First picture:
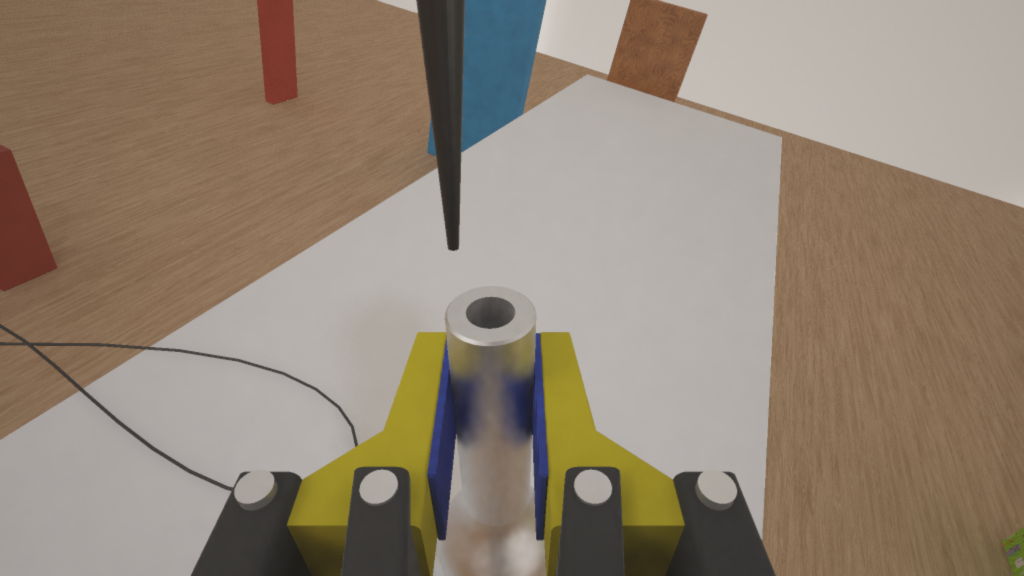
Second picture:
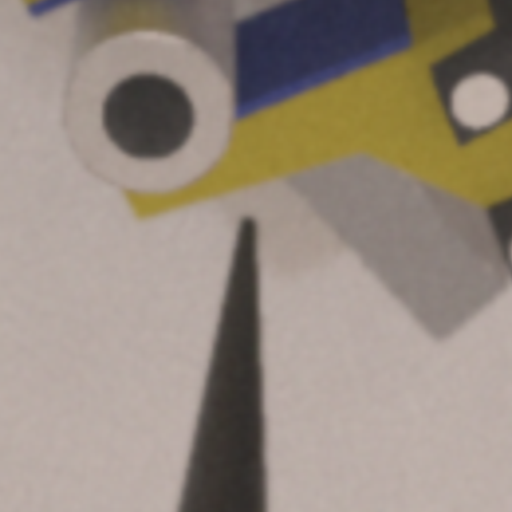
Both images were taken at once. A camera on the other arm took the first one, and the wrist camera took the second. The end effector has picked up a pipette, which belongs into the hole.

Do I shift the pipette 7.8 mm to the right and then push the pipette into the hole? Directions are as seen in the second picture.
No. That move goes the wrong way. Tilt the pipette's back end 3° to the right, pivoting on its tip. Shift the pipette 7.8 mm to the left. Then slide it straight in.
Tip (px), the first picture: x=453, y=247
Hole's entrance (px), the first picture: x=490, y=312
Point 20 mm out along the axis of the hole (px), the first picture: x=486, y=189
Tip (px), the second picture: x=248, y=224
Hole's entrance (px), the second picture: x=148, y=117
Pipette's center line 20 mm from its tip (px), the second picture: x=235, y=374
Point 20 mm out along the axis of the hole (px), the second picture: x=139, y=244
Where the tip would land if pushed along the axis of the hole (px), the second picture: x=247, y=126
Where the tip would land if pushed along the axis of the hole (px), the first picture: x=461, y=344
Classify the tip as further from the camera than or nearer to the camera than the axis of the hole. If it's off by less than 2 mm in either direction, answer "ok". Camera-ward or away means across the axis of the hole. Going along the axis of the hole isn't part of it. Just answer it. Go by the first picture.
Nearer
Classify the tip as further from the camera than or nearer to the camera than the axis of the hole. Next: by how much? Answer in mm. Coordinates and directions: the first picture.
Nearer, 6.4 mm
